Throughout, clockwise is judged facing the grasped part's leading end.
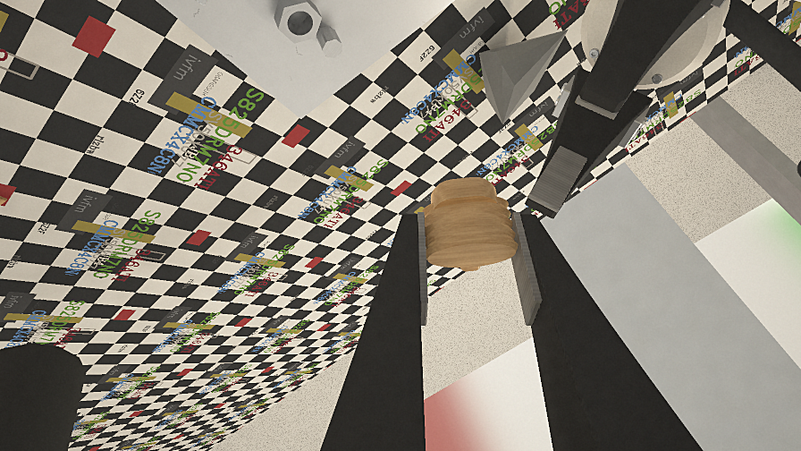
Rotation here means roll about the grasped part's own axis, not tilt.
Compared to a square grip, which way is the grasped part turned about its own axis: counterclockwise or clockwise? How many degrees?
Clockwise, 8 deg
